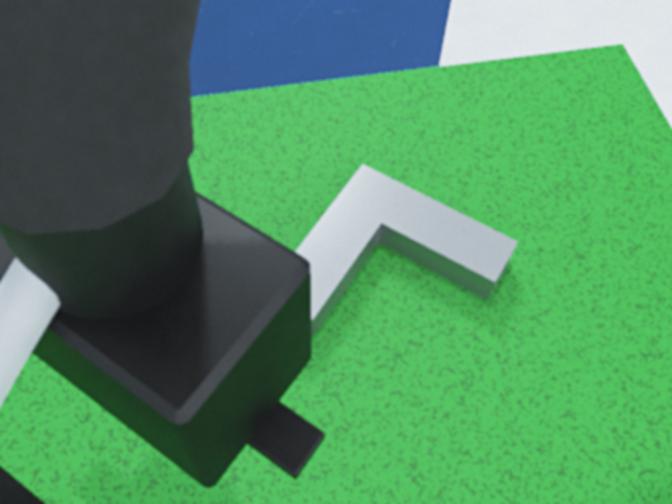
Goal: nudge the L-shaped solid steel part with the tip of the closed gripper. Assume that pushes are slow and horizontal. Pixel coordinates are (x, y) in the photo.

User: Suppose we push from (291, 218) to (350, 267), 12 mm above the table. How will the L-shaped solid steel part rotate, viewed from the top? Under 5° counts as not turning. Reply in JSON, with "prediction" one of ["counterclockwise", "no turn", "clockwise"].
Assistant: {"prediction": "counterclockwise"}
